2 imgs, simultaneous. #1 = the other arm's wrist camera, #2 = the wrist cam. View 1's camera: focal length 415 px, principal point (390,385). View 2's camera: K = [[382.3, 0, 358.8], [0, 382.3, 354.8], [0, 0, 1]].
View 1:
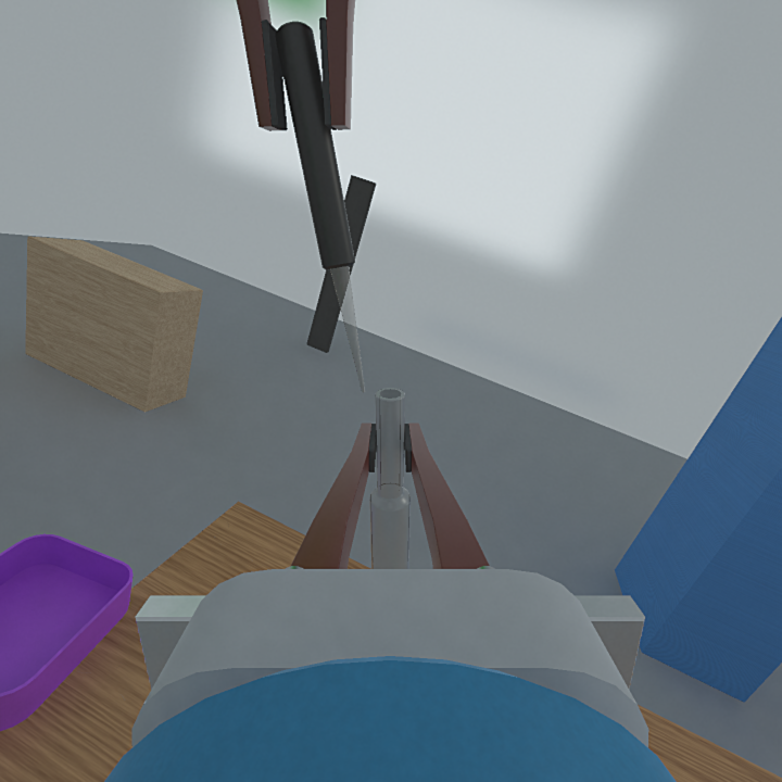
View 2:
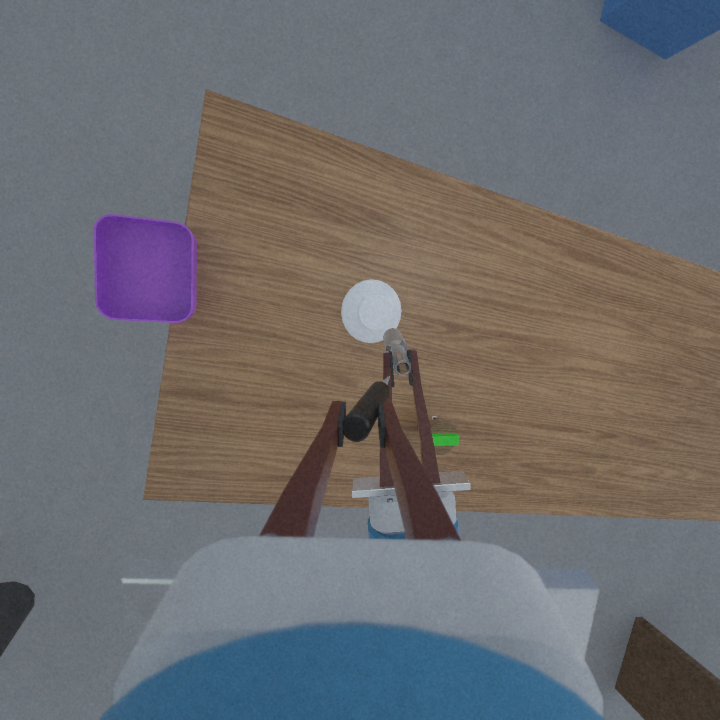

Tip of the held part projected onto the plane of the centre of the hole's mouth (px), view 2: (388,375)
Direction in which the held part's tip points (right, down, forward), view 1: [0.17, 0.95, 0.27]
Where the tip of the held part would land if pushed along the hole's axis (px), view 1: (363,398)
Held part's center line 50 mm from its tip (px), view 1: (338,262)
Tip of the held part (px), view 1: (363,391)
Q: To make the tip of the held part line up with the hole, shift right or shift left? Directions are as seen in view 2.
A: Right
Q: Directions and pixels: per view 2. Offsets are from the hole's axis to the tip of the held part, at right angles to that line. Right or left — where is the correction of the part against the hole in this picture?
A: Right
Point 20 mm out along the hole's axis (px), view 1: (390,347)
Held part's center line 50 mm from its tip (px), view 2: (379,391)
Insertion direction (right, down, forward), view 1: [0.00, 0.91, 0.41]
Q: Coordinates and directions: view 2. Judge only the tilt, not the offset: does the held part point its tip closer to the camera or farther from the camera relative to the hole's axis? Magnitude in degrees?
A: Farther, 10°
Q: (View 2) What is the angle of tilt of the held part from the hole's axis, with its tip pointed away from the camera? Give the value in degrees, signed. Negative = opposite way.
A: 10
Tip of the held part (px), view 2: (389,376)
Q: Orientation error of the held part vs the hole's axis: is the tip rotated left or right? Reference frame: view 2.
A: Right
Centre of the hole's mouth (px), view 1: (390,393)
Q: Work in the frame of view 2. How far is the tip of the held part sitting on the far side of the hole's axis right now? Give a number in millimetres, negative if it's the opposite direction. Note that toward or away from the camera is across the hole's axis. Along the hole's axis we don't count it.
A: 2.8
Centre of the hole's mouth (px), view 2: (402,368)
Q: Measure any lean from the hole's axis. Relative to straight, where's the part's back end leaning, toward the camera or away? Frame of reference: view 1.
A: It's leaning away from the camera.
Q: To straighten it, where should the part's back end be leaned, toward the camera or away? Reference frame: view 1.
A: It should be leaned toward the camera.
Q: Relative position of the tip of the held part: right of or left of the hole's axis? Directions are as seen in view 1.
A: Left
